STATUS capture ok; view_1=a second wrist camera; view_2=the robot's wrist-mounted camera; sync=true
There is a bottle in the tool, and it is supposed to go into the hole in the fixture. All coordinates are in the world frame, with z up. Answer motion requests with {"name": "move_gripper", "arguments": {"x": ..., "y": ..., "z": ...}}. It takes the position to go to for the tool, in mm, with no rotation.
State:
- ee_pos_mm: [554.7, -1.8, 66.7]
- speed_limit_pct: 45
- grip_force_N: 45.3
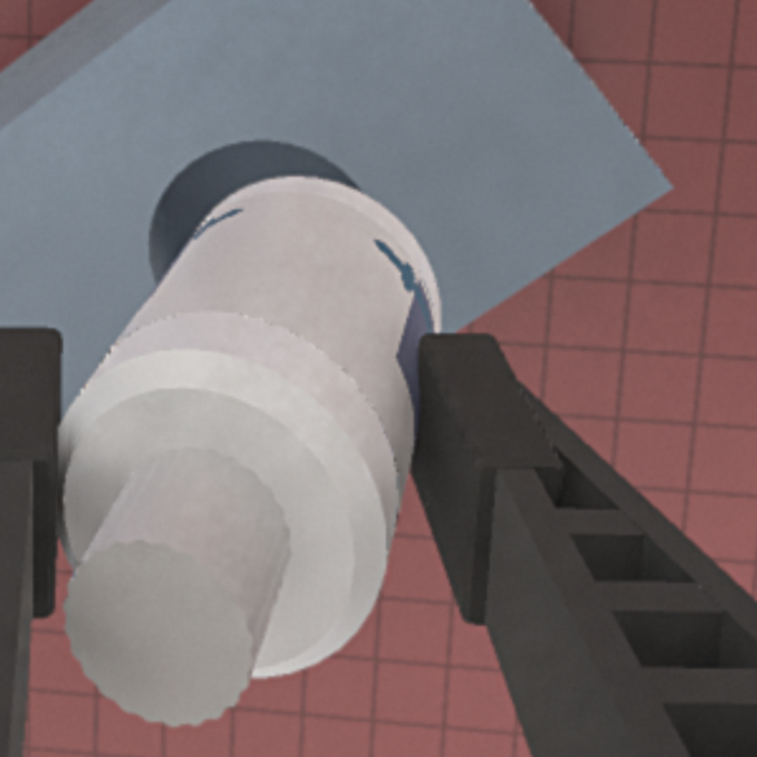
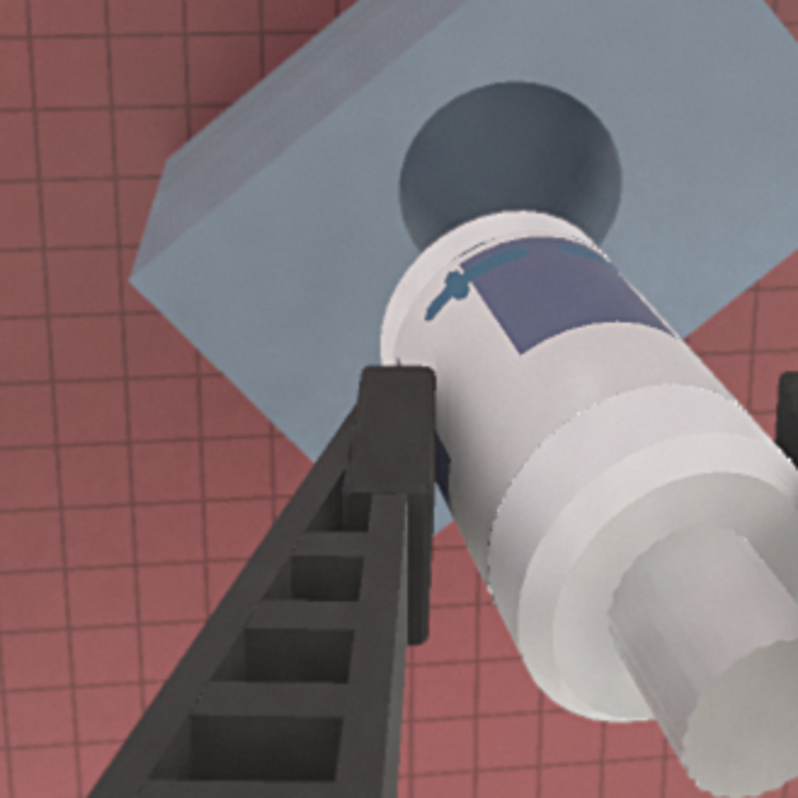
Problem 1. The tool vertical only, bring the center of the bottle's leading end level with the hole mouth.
{"name": "move_gripper", "arguments": {"x": 554.7, "y": -1.8, "z": 45.6}}
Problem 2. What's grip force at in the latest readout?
45.3 N
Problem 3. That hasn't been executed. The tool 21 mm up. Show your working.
Now at [554.7, -1.8, 66.7]
Move by [0.0, 0.0, 21.0]
x: 554.7 + 0.0 = 554.7
y: -1.8 + 0.0 = -1.8
z: 66.7 + 21.0 = 87.7
Answer: {"name": "move_gripper", "arguments": {"x": 554.7, "y": -1.8, "z": 87.7}}
